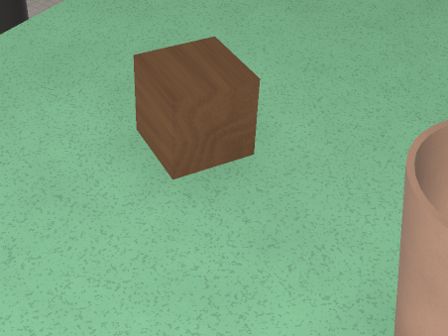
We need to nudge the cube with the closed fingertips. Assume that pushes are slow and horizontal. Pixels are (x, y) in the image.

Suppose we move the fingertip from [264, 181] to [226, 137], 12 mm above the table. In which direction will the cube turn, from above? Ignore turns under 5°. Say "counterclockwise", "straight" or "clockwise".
counterclockwise
